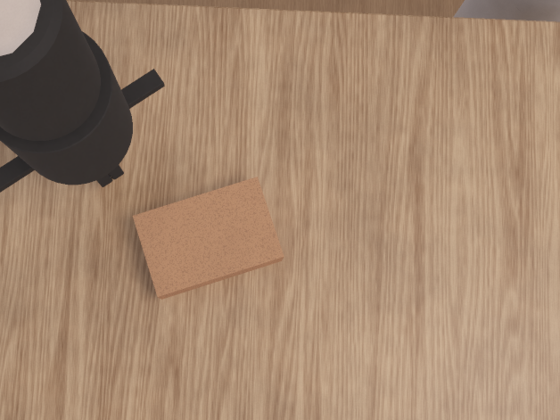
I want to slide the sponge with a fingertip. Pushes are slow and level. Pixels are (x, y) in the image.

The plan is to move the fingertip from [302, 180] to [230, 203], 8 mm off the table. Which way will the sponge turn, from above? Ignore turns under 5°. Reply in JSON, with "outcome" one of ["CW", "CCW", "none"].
{"outcome": "CCW"}
